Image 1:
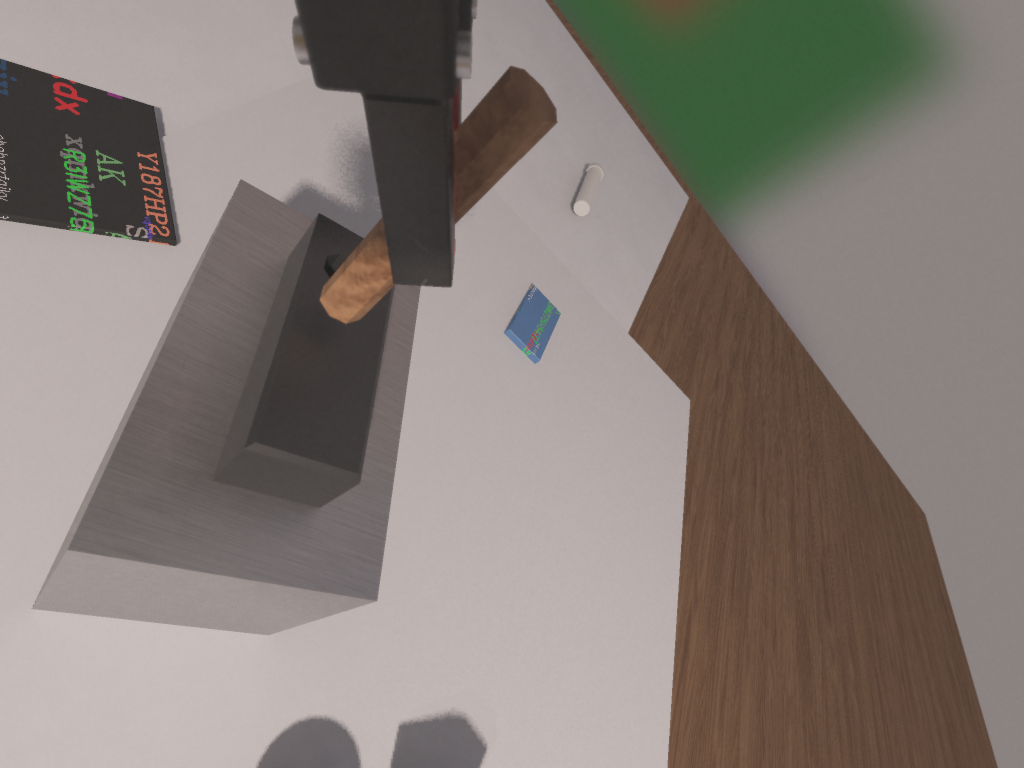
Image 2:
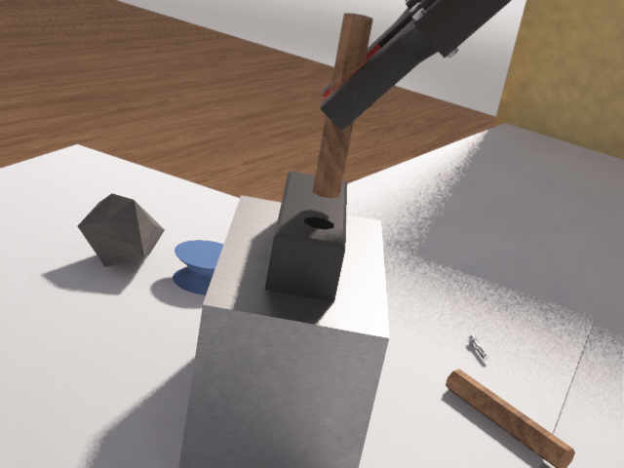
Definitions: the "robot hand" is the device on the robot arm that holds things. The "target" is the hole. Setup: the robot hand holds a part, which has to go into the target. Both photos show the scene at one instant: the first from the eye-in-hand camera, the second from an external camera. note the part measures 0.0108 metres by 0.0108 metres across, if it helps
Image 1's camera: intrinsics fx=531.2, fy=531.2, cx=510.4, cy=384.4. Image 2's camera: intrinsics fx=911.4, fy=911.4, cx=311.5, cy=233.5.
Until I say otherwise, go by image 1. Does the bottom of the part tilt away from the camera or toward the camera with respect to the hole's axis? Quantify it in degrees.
0°
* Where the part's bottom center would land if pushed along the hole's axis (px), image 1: [329, 316]
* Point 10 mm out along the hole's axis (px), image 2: [323, 198]
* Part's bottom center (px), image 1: [341, 303]
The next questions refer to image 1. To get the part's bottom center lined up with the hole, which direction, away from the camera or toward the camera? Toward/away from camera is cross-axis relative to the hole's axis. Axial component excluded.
Away
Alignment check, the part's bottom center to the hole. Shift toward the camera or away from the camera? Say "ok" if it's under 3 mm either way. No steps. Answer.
Away
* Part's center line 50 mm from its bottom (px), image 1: [464, 170]
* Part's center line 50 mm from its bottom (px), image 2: [348, 68]
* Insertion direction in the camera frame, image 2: [-0.17, 0.91, 0.37]
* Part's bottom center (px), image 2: [326, 192]
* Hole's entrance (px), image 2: [319, 223]
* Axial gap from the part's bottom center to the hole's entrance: 6.7 mm
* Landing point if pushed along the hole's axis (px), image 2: [323, 208]
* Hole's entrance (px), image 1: [344, 272]
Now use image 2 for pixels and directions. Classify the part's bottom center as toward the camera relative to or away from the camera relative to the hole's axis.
Away
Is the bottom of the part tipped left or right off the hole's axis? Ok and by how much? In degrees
Right, 1°
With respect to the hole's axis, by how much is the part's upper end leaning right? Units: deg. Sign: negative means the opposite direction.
-1
